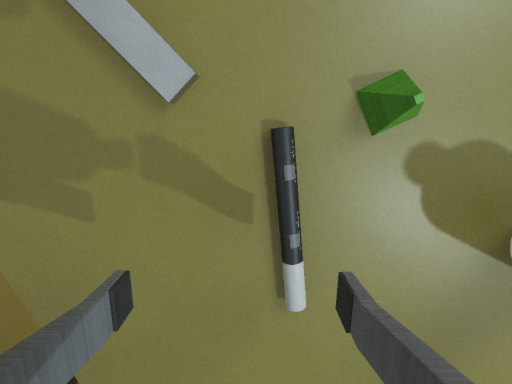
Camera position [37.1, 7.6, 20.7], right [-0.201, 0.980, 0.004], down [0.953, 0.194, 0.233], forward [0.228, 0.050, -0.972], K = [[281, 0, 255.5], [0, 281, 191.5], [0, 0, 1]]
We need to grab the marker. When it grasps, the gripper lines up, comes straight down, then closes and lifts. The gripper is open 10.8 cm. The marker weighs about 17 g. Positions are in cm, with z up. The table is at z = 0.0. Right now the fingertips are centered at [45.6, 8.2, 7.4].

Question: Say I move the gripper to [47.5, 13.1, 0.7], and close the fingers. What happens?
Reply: It's held firmly, and lifts cleanly.
